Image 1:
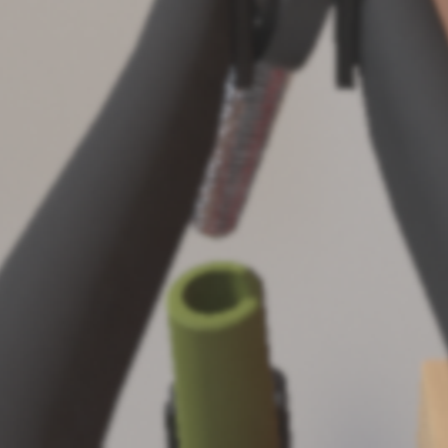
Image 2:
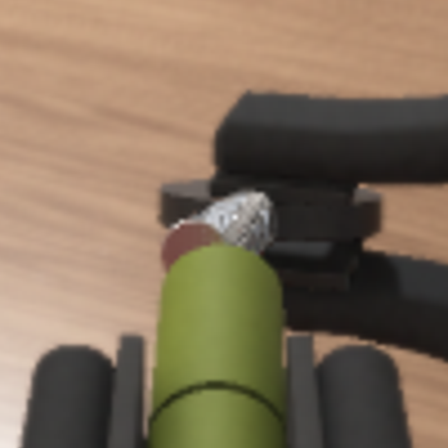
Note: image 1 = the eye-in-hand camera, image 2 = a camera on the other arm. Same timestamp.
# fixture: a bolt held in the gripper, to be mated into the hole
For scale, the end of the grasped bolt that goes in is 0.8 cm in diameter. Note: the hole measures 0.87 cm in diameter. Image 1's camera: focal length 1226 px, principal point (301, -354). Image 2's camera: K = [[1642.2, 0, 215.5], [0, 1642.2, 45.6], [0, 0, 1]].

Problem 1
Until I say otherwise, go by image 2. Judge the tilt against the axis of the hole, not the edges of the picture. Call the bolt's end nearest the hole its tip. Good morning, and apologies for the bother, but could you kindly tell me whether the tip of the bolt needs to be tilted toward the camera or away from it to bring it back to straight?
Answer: Away

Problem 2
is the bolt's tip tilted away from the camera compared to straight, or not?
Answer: no

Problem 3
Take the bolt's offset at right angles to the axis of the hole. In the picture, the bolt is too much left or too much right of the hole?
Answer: Too much left

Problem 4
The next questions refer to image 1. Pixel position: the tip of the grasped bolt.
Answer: (210, 214)

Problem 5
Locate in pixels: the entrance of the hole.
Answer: (215, 291)

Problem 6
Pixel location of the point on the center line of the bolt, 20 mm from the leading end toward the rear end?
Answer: (252, 95)

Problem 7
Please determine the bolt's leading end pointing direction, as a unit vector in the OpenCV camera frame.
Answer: [-0.28, 0.89, 0.35]

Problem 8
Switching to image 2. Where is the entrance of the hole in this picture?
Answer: (221, 296)

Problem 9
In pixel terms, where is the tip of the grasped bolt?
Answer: (194, 255)

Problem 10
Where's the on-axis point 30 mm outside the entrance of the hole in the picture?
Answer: (225, 167)

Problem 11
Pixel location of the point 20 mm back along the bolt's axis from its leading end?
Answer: (233, 231)

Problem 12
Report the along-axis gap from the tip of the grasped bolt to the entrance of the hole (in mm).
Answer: 8.6

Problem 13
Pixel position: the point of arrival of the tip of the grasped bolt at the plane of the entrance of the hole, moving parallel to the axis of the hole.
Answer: (191, 296)

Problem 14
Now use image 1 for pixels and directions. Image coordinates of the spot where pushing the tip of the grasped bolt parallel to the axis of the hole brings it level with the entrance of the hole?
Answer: (216, 275)

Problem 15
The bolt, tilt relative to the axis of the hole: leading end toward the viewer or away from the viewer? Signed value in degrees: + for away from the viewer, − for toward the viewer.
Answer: 15

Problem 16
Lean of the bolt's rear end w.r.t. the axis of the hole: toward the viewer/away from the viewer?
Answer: Toward

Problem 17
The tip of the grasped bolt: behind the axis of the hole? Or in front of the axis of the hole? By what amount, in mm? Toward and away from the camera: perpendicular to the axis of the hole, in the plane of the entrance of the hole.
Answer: 3.0 mm behind
